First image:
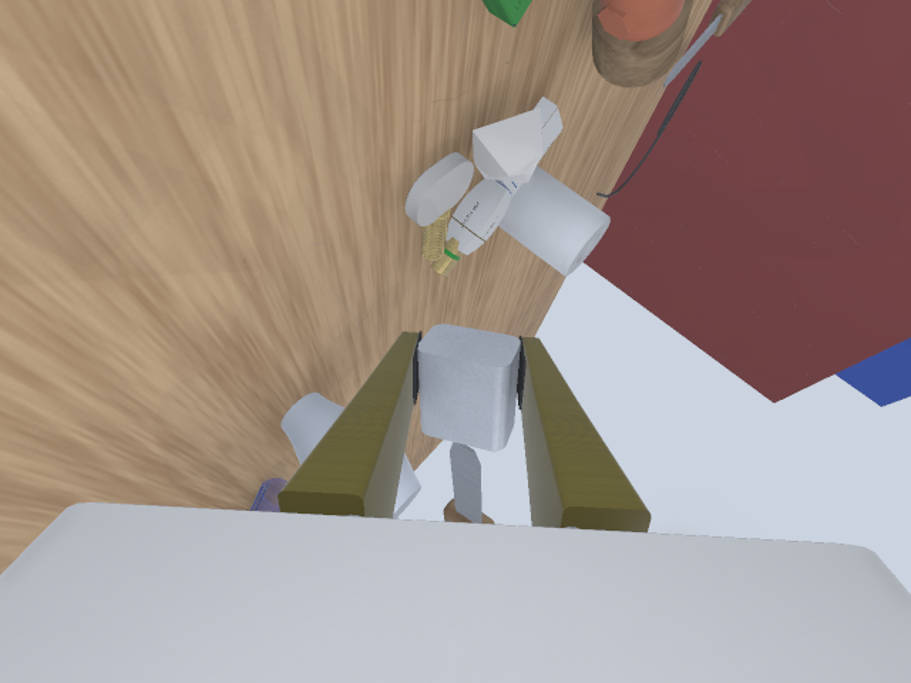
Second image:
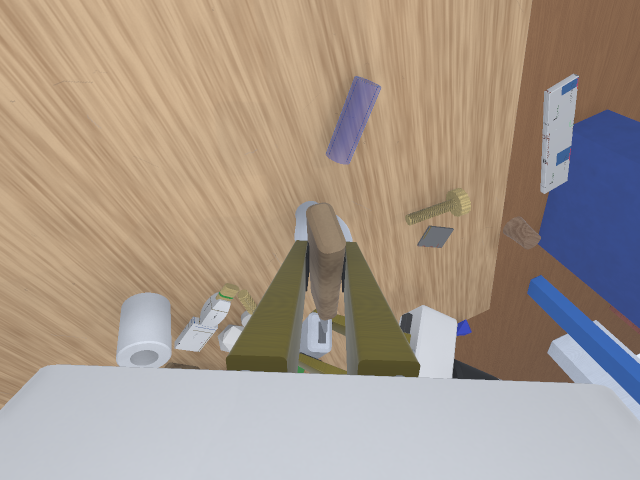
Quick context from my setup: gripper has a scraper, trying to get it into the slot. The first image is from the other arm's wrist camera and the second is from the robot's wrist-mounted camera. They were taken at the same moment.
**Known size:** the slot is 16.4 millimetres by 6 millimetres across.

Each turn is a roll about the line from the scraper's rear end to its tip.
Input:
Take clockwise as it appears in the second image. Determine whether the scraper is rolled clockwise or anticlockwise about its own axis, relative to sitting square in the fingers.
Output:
Anticlockwise
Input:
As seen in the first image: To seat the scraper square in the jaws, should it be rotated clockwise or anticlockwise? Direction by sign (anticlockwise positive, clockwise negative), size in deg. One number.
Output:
+19
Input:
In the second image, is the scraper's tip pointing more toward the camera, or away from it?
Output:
Away
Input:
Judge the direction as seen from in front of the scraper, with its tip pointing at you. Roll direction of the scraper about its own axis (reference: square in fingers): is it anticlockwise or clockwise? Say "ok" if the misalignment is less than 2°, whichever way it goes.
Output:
Clockwise
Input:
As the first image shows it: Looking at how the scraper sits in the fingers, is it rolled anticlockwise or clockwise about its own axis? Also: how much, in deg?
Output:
19° clockwise
